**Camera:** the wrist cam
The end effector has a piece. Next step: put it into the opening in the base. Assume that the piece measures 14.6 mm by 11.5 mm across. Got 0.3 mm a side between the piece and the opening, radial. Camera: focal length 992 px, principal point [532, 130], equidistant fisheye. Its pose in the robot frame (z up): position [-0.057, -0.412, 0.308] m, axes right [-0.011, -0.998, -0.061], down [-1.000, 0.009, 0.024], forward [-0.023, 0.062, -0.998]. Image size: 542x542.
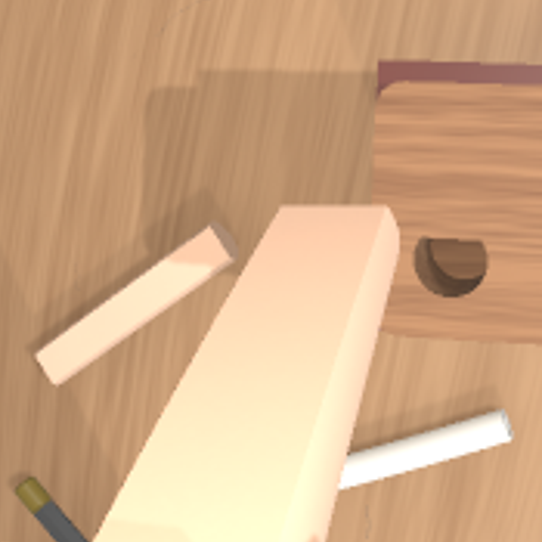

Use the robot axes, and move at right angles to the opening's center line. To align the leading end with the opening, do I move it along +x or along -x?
-x
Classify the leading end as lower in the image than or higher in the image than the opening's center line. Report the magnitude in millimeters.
higher, 16.3 mm
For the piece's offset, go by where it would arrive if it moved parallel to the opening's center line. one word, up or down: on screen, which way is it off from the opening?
up
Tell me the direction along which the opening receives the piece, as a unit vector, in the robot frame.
[0.00, 0.00, -1.00]
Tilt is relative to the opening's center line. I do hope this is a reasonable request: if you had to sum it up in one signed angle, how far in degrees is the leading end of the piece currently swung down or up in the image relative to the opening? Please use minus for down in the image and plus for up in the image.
+16°
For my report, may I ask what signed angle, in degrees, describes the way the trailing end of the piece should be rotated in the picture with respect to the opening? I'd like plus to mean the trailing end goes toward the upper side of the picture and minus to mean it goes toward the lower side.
+16°
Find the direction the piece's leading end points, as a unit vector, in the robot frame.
[0.28, 0.07, -0.96]
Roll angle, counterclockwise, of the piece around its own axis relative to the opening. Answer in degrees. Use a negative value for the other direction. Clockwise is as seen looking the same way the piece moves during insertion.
2
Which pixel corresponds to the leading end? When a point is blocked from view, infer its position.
[336, 239]
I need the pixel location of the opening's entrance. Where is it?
[450, 260]
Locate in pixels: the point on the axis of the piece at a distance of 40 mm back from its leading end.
[251, 447]
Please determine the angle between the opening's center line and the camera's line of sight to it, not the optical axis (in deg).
12°
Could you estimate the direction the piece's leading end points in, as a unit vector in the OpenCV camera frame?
[-0.01, -0.30, 0.95]
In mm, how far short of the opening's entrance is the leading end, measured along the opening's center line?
Hard to tell when looking along the axis: about 86 to 107 mm. A side view would help.
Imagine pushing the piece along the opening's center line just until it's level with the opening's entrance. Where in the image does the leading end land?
[450, 180]
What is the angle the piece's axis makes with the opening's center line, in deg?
17°
